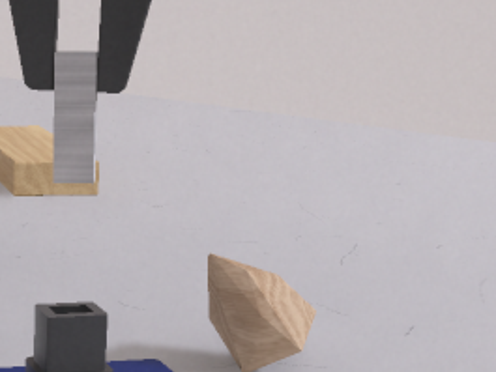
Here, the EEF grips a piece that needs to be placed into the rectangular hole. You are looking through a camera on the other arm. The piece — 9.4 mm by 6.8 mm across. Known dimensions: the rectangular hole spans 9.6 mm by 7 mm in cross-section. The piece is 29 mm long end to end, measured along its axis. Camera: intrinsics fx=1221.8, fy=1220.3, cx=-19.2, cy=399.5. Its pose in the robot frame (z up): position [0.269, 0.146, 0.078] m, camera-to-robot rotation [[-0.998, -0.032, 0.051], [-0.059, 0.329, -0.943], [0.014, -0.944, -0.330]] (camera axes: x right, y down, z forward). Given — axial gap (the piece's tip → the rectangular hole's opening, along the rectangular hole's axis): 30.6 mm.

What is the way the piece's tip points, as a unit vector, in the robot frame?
[-0.02, 0.03, -1.00]
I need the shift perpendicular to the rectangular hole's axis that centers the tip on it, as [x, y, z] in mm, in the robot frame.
[-0.4, 1.3, 0.0]
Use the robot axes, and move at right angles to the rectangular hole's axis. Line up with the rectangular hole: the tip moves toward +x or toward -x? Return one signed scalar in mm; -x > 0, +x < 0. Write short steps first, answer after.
Move to the right ≈ 0.4 mm, along [-1.00, 0.02, 0.00]
Move away from the viewer ≈ -1.3 mm, along [-0.02, -1.00, 0.00]
x: 0.4 × -1.0 + -1.3 × -0.02 = -0.4 mm
Final answer: +0.4
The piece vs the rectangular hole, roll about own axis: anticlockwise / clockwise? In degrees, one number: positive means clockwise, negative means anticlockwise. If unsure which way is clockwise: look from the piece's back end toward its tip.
+21
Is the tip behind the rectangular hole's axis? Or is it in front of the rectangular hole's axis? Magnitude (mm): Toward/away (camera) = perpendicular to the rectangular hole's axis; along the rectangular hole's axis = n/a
behind, 1.3 mm
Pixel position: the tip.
x=74, y=181
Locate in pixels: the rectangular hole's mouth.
x=71, y=309
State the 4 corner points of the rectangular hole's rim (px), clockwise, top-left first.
x=47, y=306, x=85, y=304, x=94, y=312, x=56, y=314
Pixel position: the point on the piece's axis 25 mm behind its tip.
x=76, y=71
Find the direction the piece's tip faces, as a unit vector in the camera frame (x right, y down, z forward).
[0.01, 0.95, 0.30]
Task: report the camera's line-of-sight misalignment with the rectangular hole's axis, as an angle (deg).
75°
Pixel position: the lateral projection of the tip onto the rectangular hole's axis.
x=76, y=182
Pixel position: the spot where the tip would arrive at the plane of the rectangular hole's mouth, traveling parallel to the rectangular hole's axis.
x=69, y=307
